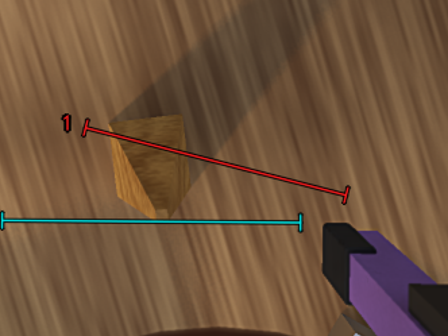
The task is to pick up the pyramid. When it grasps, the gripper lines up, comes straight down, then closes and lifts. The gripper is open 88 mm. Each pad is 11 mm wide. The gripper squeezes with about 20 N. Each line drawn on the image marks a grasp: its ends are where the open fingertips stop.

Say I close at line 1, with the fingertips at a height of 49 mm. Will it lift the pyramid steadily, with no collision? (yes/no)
no
